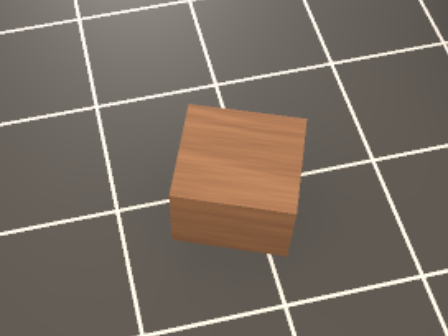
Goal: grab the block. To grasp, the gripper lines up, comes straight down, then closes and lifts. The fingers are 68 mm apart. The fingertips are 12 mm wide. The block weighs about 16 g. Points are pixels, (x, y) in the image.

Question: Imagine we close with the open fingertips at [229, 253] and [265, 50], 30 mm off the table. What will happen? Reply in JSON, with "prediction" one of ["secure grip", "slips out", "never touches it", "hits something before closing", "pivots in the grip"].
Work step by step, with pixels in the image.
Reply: Way in: clear.
Between the pads: nothing. They close 5 mm short of it.
Answer: {"prediction": "never touches it"}
